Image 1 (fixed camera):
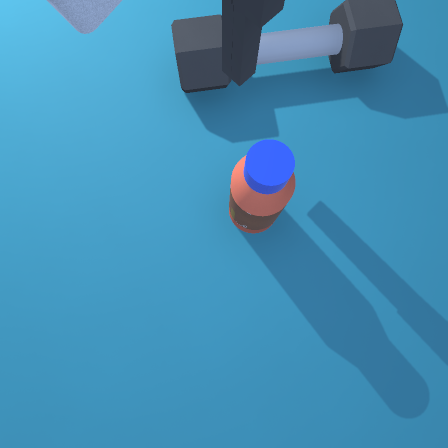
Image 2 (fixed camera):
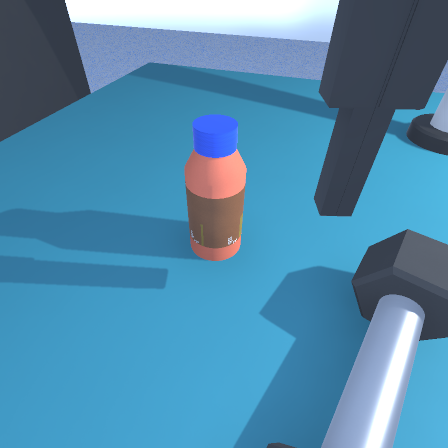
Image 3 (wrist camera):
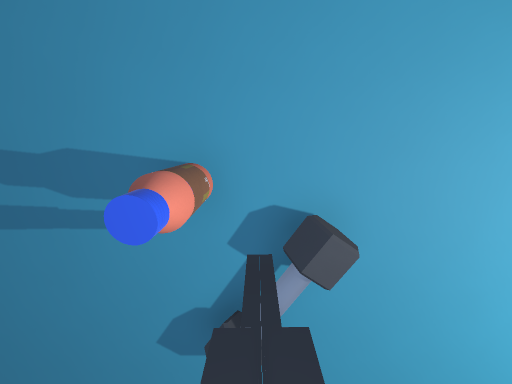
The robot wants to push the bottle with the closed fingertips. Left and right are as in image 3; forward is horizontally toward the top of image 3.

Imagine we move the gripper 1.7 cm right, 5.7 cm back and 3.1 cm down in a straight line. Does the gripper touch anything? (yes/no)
no
